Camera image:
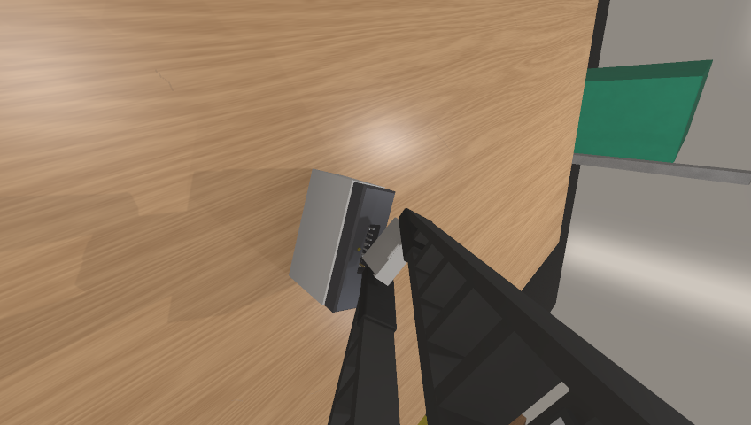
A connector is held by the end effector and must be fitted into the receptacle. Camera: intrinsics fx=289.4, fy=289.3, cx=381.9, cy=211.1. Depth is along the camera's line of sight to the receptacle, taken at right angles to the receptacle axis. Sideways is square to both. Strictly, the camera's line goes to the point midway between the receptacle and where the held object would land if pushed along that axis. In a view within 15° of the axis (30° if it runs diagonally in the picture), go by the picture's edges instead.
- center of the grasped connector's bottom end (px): [383, 241]
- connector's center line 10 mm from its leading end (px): [392, 248]
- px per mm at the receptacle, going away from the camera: 1.3
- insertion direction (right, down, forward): [-0.68, -0.25, 0.69]
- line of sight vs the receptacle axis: 47°
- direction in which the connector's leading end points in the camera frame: [-0.40, -0.28, 0.87]
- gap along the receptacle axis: 7.0 mm
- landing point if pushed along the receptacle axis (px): [374, 237]
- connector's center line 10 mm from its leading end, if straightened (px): [397, 247]
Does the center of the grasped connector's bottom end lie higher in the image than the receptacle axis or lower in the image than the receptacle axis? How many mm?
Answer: 7.2 mm higher
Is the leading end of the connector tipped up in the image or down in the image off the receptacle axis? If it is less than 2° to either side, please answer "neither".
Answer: up
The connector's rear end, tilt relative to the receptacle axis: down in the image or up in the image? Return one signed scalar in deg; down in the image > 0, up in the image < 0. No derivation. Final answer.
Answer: 10
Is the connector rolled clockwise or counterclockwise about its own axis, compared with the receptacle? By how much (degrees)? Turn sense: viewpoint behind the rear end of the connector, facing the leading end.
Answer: 25° clockwise
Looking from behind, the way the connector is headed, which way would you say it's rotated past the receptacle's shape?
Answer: Clockwise.
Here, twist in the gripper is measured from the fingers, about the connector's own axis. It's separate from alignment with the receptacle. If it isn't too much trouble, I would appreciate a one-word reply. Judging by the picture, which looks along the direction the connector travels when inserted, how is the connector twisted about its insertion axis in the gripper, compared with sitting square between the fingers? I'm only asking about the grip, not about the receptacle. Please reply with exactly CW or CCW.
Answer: CW
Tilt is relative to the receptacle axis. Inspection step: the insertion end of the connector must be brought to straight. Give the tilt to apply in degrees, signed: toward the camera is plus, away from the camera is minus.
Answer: 17°
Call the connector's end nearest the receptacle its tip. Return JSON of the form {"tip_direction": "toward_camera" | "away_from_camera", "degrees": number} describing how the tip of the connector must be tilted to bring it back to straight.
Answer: {"tip_direction": "toward_camera", "degrees": 17}
